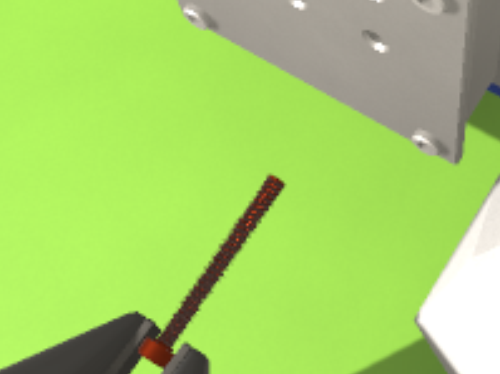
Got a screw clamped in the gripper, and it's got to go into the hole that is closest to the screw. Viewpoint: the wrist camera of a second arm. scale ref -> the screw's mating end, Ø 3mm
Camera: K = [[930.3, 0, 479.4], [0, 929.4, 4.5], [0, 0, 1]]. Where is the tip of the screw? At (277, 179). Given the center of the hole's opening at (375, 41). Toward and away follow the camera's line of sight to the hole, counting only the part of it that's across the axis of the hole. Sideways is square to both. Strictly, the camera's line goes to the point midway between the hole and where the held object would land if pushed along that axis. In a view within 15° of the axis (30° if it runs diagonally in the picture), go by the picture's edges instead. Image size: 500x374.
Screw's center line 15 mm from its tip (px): (210, 276)
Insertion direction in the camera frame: [0.49, -0.73, 0.47]
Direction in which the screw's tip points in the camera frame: [0.49, -0.77, 0.42]
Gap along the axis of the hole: 24.6 mm
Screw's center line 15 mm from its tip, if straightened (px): (209, 274)
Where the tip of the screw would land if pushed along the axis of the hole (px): (374, 44)
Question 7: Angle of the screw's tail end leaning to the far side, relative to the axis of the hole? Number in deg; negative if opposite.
4
